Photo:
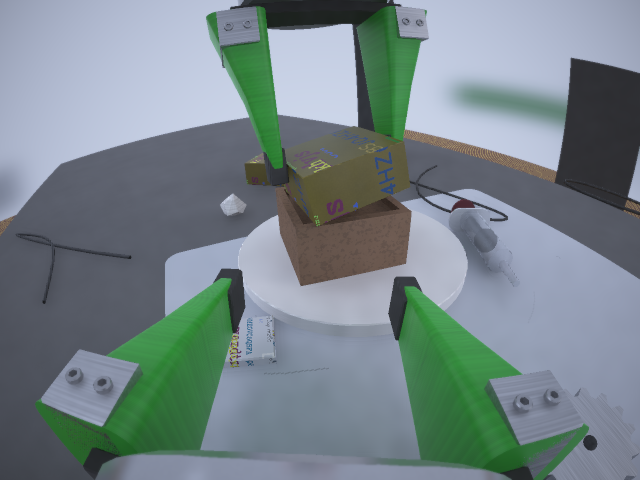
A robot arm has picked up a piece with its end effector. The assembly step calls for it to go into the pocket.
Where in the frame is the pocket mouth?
(337, 197)
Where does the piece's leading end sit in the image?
(343, 189)
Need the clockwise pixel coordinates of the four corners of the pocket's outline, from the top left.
(283, 189), (361, 179), (400, 209), (303, 224)
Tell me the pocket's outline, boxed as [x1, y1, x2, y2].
[283, 179, 400, 224]
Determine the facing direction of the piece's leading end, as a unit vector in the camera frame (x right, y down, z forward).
[0.24, 0.81, 0.54]
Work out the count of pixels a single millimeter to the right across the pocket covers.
1.7
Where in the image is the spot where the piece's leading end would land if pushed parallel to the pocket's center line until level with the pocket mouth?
(343, 204)
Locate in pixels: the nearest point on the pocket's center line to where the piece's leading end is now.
(336, 183)
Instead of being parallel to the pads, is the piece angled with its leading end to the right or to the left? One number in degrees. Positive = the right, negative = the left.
+10
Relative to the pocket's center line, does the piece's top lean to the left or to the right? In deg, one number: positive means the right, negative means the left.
-12
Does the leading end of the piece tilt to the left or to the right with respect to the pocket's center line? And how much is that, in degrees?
12° right
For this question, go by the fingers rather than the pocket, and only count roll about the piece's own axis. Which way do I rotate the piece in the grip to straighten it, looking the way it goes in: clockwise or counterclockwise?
clockwise
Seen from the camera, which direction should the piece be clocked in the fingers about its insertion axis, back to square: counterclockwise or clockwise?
clockwise
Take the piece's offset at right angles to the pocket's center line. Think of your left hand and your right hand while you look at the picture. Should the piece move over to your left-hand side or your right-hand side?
It should move over to the left-hand side.
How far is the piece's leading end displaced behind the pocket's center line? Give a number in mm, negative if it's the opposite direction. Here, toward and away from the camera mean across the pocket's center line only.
-9.5
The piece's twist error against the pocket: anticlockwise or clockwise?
The twist error is anticlockwise.
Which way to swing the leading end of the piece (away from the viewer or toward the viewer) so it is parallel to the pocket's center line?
toward
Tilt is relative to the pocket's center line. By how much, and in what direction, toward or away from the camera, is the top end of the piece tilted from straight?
5° toward the camera
